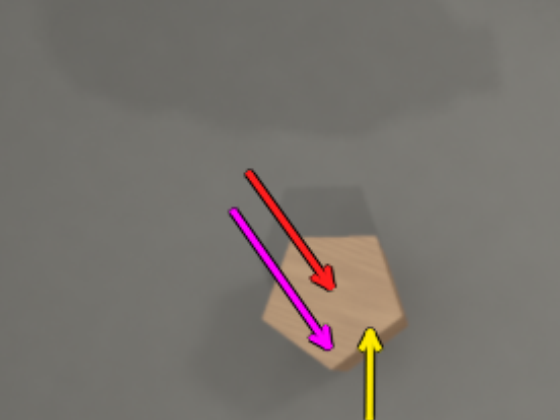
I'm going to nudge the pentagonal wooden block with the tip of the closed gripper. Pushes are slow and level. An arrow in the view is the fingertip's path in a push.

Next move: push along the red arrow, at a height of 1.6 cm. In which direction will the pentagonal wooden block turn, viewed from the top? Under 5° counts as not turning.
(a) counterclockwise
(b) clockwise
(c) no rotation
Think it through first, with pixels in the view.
The push goes from (249, 173) to (330, 286).
In the view, it goes mostly down.
The center of mass is at (341, 301).
The push's line passes through the center of mass.
Pushing down, through the center of mass, slides it with almost no turn.
Answer: c
